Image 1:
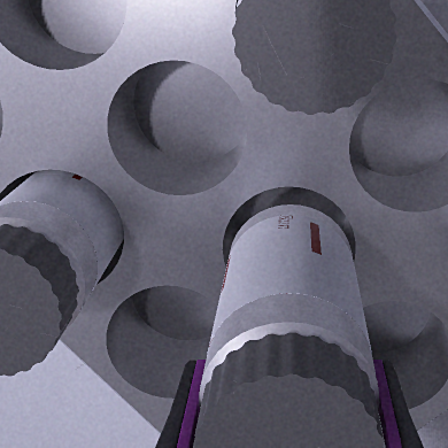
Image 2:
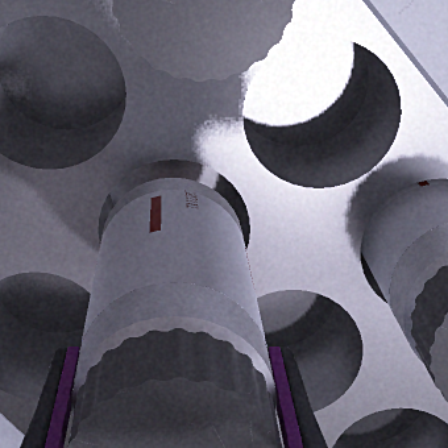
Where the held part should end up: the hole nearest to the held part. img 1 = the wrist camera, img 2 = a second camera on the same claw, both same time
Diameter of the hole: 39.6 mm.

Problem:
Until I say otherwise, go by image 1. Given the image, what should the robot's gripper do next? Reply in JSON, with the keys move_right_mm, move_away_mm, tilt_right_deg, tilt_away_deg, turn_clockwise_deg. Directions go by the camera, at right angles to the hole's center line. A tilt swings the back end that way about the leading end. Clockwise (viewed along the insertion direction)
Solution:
{"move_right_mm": -0.5, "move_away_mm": -0.4, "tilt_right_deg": 0, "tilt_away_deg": 0, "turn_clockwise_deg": 0}
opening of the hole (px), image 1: x=289, y=249
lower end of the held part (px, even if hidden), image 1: x=290, y=258
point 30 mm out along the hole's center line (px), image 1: x=289, y=303
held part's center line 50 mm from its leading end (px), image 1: x=289, y=368
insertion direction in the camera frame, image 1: [0.00, -0.24, 0.97]
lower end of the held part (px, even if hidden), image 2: x=172, y=239
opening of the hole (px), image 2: x=174, y=230
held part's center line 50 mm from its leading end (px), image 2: x=173, y=368
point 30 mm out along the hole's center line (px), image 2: x=174, y=294
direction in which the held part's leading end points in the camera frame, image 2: [-0.01, -0.24, 0.97]
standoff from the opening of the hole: 5.3 mm
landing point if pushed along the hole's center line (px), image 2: x=172, y=229
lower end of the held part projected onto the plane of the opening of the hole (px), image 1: x=290, y=250
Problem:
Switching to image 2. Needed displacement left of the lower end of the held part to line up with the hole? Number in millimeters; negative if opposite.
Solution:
-0.5
